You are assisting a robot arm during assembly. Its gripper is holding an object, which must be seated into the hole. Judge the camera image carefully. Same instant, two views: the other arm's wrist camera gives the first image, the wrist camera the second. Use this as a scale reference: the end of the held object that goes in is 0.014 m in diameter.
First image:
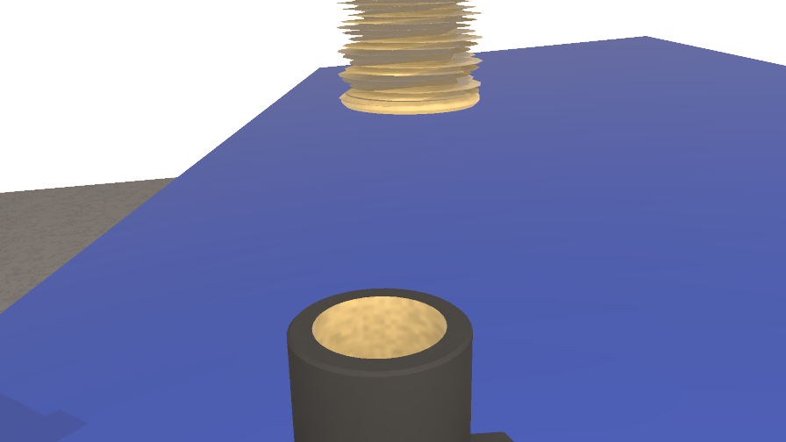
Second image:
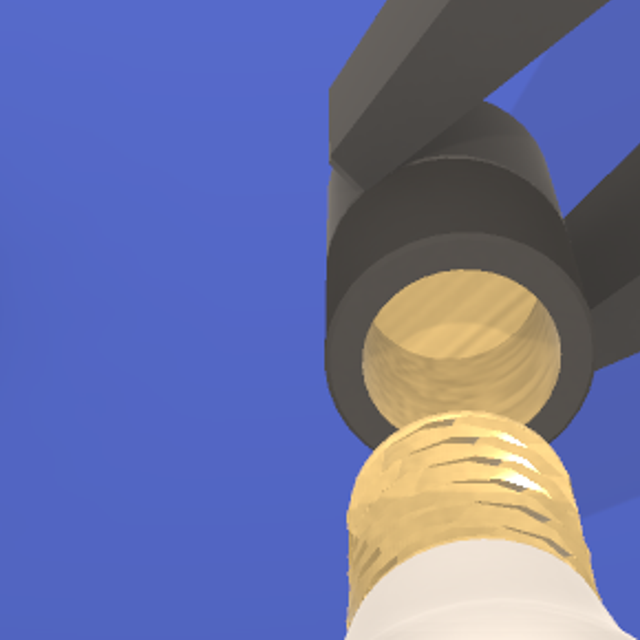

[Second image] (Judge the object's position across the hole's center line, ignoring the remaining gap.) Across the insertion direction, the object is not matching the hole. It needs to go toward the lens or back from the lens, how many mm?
Back from the lens, 3.4 mm.
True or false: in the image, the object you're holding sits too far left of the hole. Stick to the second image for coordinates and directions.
True
